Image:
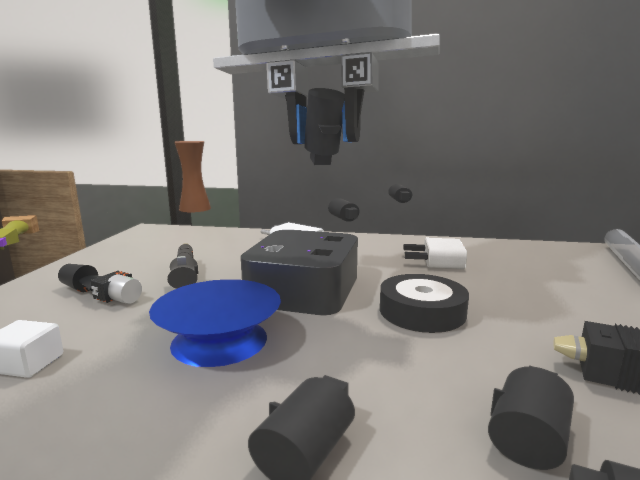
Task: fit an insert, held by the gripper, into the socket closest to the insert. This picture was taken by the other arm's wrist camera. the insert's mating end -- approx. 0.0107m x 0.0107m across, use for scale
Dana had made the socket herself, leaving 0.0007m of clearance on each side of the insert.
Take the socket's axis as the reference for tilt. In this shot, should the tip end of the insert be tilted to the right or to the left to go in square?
It should be tilted to the right.

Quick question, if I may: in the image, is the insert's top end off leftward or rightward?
It is off 5° rightward.

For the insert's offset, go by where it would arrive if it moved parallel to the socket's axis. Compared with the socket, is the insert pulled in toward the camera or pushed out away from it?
Pushed out

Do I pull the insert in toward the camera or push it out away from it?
Pull it in toward the camera, 3.4 mm.

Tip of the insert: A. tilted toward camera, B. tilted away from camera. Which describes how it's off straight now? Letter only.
B

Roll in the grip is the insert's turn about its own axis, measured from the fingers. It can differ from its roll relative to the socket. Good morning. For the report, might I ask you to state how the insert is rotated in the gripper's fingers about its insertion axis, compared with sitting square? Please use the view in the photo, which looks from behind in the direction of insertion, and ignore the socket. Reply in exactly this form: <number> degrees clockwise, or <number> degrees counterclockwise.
28 degrees counterclockwise

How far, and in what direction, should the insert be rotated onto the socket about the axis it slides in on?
31 degrees clockwise

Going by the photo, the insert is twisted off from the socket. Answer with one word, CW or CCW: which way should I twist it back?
CW

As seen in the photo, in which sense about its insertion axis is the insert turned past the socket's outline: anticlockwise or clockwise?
anticlockwise

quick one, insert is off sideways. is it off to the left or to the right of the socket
to the left

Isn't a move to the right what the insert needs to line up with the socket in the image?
Yes
